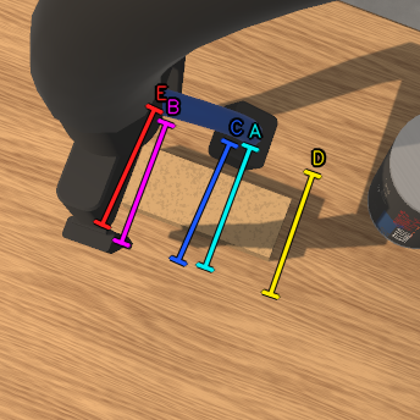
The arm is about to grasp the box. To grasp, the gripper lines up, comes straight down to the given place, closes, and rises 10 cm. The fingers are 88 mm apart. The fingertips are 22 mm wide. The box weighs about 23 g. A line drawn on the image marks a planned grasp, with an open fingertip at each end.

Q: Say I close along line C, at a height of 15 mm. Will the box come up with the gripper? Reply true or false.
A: true
